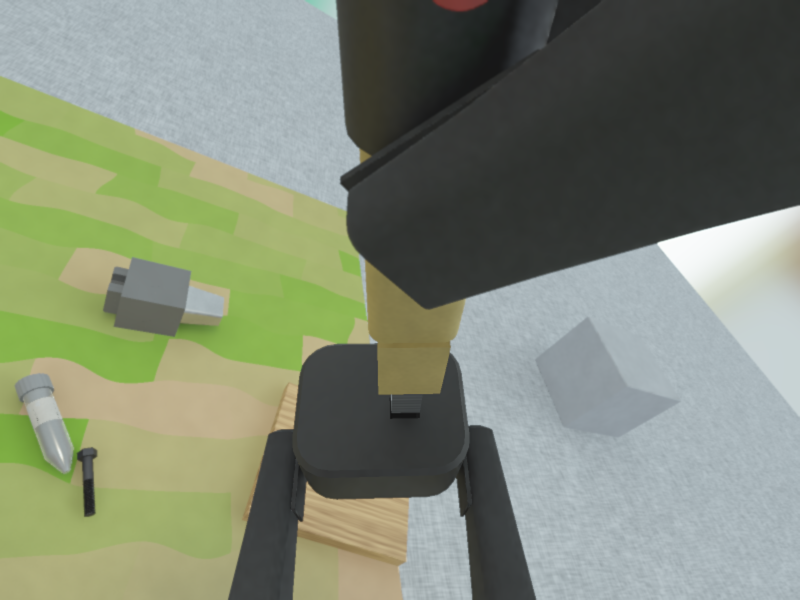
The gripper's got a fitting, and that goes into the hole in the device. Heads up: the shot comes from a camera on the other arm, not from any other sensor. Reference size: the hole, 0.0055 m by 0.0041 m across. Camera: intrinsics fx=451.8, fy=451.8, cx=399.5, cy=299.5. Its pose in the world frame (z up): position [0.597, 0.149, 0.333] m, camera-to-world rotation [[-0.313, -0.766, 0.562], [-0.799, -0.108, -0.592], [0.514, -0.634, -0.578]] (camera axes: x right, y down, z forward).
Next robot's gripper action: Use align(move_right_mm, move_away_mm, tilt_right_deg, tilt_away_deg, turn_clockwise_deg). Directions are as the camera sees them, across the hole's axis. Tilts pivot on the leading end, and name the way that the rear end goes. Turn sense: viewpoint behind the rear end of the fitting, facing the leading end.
align(0.0, 0.0, 0, 0, 0)
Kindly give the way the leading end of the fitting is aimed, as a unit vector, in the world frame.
[0.01, -0.52, -0.86]
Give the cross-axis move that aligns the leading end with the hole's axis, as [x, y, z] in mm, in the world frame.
[0.0, 0.0, 0.0]
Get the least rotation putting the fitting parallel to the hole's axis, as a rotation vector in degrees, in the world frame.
[0, 0, 0]
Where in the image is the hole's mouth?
[404, 407]
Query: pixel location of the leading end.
[405, 403]
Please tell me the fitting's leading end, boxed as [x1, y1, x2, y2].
[390, 393, 419, 413]
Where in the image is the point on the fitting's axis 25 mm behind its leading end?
[412, 328]
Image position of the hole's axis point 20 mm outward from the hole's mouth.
[409, 353]
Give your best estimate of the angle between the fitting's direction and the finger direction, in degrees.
53
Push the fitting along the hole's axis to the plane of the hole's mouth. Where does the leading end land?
[404, 407]
